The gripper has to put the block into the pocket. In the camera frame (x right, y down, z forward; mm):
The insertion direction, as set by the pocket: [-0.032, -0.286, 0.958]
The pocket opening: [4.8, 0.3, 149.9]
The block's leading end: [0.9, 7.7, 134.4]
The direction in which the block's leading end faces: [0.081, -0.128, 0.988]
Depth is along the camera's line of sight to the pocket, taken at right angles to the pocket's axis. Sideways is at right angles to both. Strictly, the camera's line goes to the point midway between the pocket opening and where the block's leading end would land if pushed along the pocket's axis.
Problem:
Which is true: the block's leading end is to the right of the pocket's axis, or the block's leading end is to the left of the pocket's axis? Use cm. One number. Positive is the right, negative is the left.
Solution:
-0.5
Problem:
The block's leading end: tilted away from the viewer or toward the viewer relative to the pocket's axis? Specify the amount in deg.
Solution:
10.2° away
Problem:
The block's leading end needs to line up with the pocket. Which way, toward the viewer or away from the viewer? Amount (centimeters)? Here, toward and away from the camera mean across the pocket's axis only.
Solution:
0.2 cm toward
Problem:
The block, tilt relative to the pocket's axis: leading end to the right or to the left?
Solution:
Right
